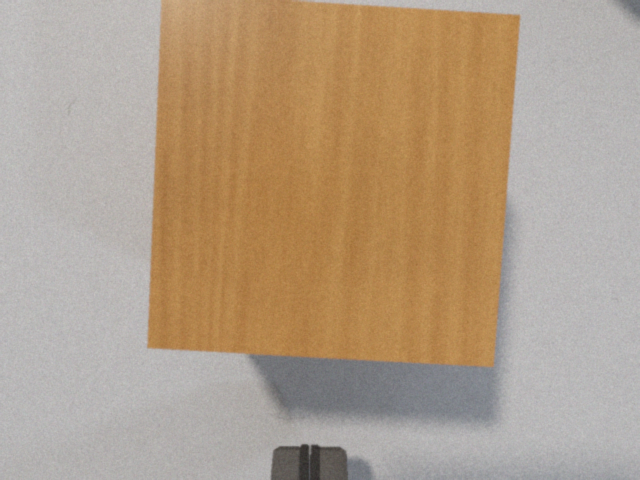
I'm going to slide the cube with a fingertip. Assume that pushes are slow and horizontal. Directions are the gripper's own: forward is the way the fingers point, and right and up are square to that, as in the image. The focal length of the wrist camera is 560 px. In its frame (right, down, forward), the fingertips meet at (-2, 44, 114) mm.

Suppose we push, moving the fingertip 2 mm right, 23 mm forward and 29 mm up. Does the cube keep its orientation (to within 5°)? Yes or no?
Yes
